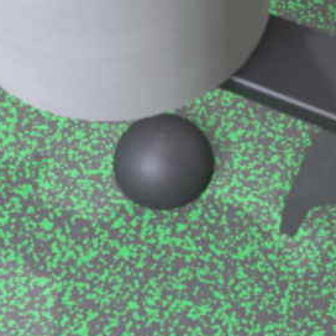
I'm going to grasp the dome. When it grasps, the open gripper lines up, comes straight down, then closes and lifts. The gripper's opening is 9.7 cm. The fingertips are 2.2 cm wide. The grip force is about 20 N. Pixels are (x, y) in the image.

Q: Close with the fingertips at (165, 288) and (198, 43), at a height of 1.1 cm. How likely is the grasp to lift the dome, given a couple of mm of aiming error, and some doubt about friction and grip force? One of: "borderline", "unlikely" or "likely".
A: borderline
